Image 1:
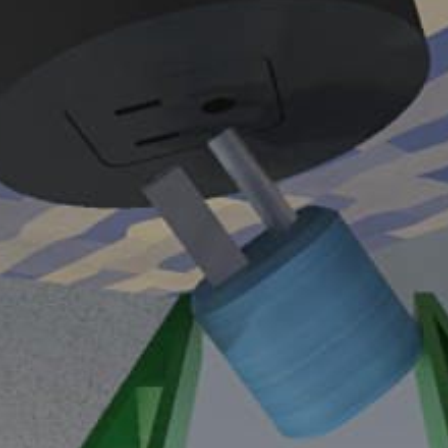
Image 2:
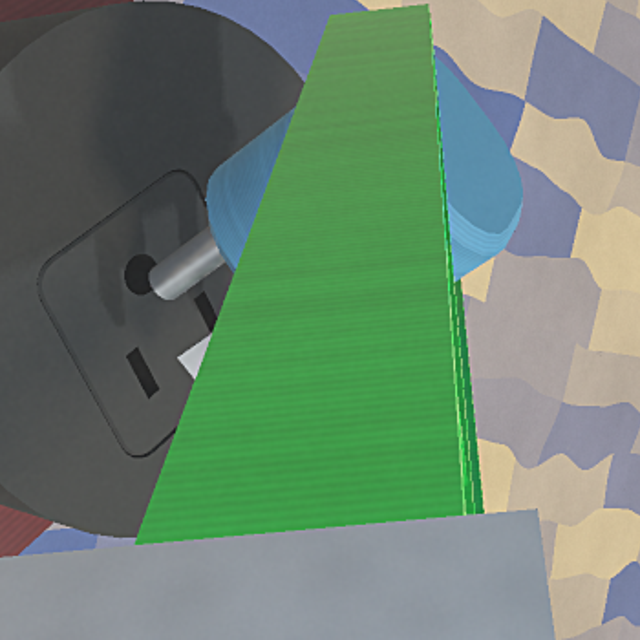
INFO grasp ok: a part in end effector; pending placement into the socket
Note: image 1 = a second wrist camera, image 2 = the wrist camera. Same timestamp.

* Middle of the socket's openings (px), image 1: [180, 115]
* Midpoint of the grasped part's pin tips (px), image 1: [185, 154]
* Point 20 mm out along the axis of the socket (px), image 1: [208, 239]
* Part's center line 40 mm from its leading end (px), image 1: [338, 365]
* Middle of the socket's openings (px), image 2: [160, 312]
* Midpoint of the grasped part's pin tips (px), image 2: [190, 321]
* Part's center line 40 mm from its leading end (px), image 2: [426, 153]
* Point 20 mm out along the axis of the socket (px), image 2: [263, 323]
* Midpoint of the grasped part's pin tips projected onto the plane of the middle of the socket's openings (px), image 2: [158, 317]
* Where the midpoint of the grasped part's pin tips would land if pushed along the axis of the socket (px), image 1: [177, 114]

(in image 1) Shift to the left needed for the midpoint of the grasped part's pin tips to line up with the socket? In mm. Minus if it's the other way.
-0.5

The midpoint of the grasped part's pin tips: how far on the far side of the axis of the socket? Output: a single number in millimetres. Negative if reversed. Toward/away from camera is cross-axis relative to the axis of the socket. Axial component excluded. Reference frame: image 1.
-0.6

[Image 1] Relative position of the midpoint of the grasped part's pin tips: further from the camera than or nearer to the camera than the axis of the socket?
Nearer

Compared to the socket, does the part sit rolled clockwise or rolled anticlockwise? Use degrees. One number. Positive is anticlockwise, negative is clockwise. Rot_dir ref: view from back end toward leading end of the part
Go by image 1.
-4

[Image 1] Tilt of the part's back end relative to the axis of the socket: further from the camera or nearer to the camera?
Further

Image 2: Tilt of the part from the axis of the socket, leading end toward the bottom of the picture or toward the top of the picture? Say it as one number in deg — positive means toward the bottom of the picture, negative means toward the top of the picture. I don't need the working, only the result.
33

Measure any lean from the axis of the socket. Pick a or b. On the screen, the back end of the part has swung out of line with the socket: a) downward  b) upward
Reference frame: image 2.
b
